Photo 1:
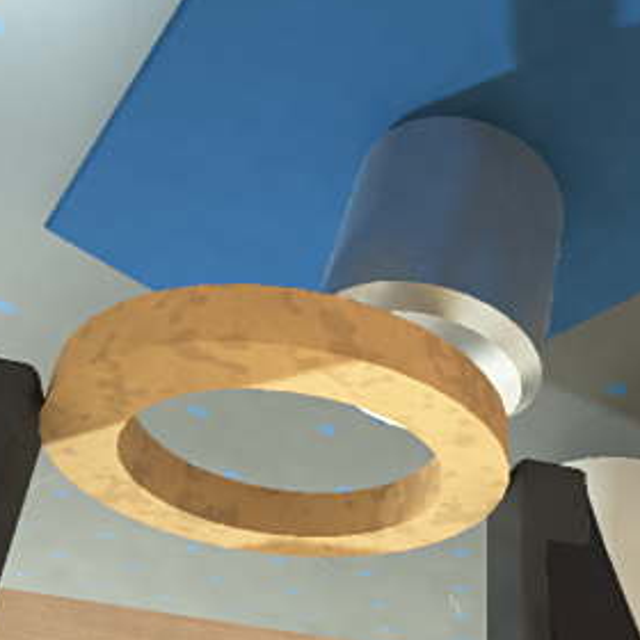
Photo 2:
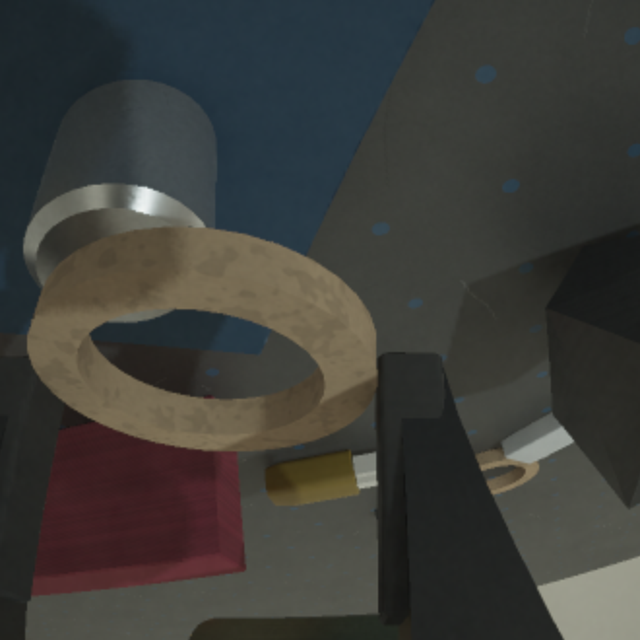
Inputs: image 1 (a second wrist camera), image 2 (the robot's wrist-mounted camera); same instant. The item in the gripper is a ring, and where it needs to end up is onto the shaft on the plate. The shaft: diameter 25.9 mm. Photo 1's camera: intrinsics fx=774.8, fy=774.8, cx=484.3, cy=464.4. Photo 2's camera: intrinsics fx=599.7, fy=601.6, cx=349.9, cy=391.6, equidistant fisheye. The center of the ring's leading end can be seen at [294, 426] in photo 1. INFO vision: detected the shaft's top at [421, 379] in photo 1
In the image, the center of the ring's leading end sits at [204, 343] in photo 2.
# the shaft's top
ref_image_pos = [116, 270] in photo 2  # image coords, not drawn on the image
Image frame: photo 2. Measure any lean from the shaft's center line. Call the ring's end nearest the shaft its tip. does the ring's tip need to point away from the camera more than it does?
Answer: yes
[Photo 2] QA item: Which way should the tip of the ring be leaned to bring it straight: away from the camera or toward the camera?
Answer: The tip should be leaned 4° away from the camera.
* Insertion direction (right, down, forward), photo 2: [-0.14, -0.86, 0.49]
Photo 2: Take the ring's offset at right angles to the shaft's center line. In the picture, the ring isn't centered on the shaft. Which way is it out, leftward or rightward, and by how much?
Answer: Rightward, 11.5 mm
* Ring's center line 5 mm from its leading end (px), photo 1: [287, 473]
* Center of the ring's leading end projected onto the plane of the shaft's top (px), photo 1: [324, 330]
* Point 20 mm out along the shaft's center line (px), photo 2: [103, 407]
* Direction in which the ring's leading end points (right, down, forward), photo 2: [0.00, -0.88, 0.47]
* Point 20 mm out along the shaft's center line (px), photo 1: [382, 548]
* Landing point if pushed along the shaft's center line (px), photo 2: [204, 270]
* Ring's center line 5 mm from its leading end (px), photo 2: [199, 380]
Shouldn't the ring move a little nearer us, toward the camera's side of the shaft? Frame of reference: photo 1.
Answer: No
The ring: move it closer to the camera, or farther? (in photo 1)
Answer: Farther
